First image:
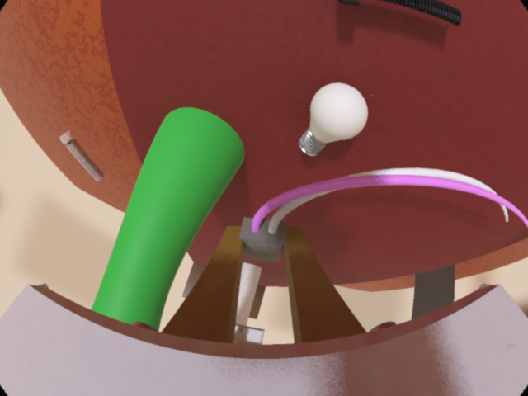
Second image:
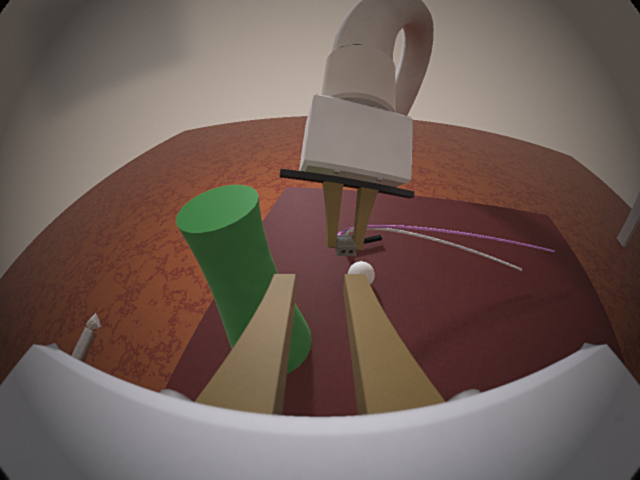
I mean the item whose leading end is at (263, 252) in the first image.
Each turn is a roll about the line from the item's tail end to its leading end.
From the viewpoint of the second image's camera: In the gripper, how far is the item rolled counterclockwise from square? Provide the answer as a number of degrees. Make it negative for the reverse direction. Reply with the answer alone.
6
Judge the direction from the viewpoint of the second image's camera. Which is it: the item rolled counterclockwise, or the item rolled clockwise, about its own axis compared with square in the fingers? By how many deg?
Counterclockwise, 6°
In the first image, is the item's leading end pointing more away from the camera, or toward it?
Away
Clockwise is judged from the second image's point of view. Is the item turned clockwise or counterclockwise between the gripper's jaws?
Counterclockwise
